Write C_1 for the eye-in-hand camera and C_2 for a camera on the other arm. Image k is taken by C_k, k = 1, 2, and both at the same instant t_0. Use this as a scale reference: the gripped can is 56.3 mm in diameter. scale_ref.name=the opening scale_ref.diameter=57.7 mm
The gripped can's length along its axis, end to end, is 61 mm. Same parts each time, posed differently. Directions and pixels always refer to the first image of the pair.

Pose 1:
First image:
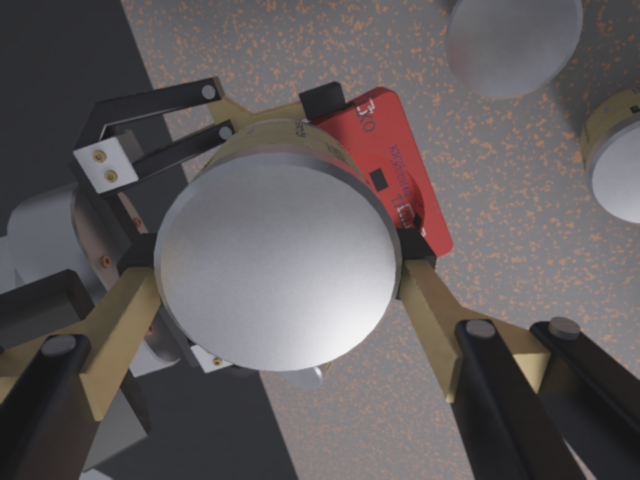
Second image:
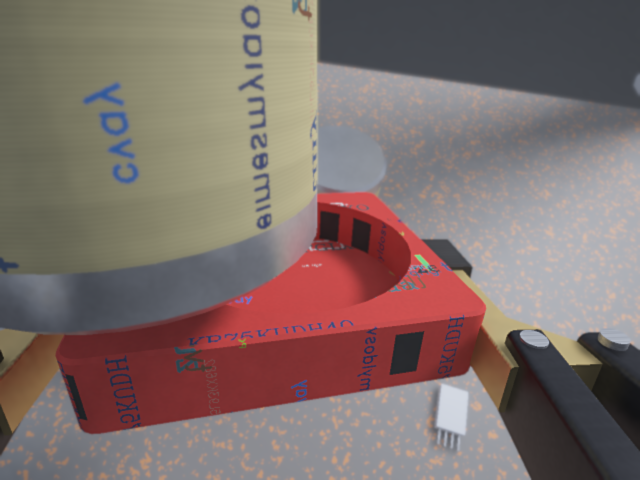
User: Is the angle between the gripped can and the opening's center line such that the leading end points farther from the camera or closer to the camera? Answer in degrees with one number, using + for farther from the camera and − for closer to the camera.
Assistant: +2.3
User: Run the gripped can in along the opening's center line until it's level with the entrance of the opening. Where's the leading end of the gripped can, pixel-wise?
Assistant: [284, 186]

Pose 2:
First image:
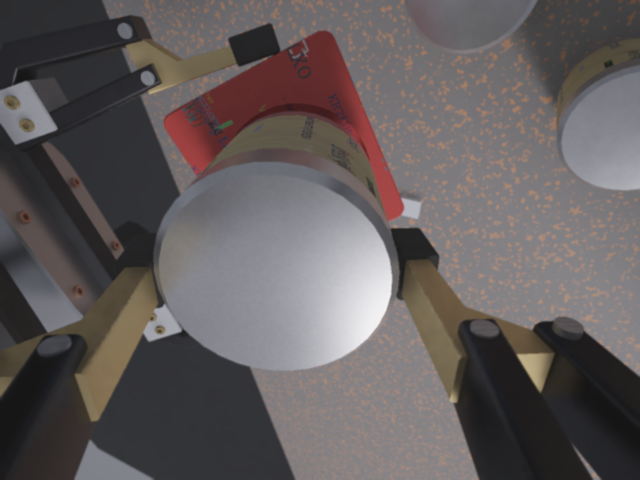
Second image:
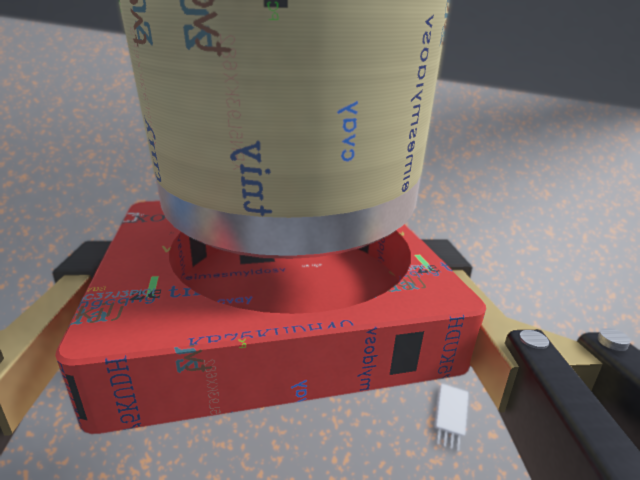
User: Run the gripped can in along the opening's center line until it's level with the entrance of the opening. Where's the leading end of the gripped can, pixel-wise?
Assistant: [296, 179]

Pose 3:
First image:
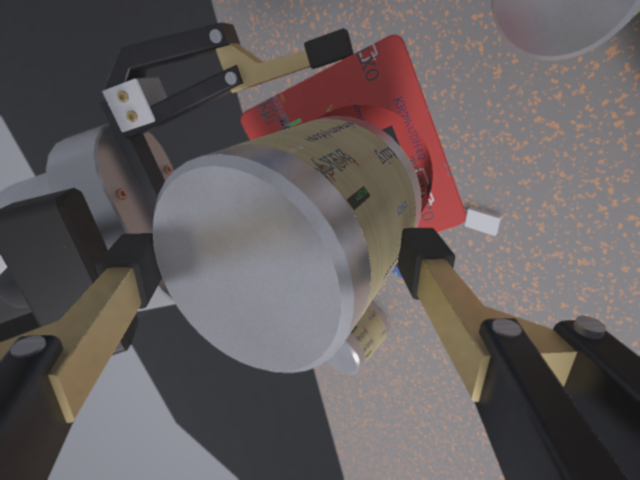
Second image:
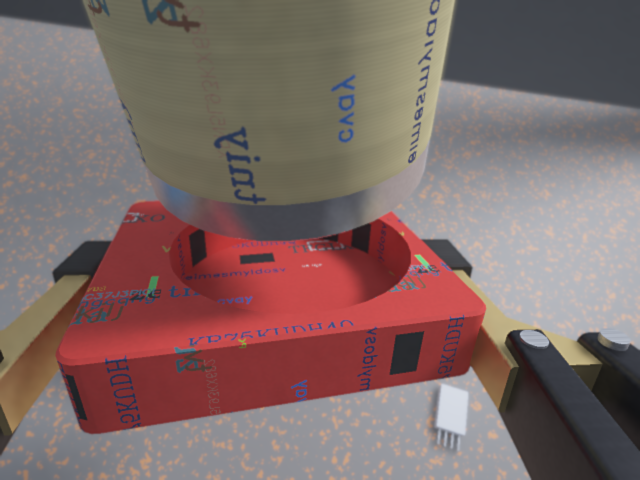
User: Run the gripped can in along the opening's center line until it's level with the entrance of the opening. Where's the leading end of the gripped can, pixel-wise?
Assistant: [350, 179]
